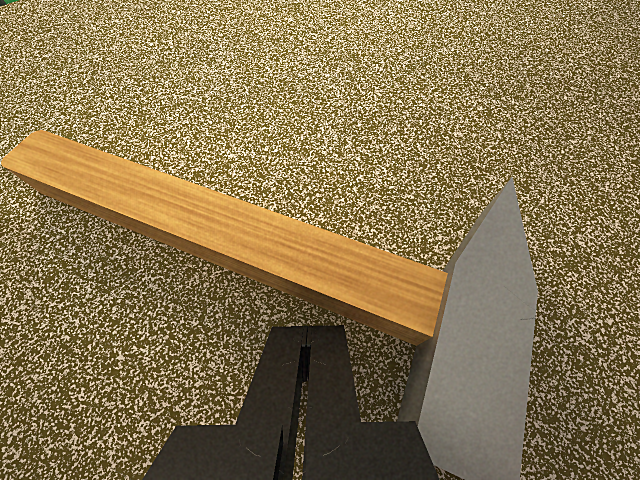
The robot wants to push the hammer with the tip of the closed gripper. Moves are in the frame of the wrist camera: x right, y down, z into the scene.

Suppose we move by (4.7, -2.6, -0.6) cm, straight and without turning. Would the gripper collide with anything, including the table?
Yes

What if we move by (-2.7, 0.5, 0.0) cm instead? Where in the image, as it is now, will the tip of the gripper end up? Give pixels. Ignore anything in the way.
(245, 353)
